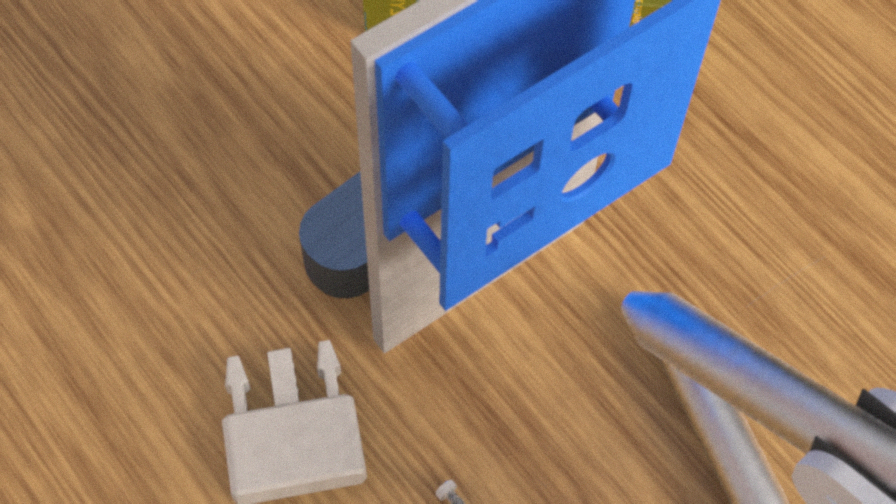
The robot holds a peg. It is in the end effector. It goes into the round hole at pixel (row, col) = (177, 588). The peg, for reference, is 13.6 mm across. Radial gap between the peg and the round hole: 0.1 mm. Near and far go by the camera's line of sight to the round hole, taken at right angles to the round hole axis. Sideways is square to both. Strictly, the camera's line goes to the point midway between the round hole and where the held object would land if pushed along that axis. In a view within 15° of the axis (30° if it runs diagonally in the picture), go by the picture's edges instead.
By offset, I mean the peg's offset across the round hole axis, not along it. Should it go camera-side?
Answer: Yes.

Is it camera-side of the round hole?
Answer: No.

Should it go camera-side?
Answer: Yes.

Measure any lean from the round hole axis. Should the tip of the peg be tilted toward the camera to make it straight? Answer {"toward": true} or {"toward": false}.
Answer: {"toward": true}

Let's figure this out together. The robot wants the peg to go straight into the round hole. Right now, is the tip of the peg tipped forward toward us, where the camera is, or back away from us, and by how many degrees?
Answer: Back away from us, 12.7 degrees.

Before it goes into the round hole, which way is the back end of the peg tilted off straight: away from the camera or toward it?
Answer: The back end is tilted 12.7° toward the camera.

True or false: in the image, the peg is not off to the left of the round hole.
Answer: False

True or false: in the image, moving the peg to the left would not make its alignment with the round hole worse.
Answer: False

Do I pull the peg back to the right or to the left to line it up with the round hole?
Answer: right

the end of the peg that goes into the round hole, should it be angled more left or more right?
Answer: right

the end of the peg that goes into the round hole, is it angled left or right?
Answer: left

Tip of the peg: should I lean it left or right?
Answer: Right.
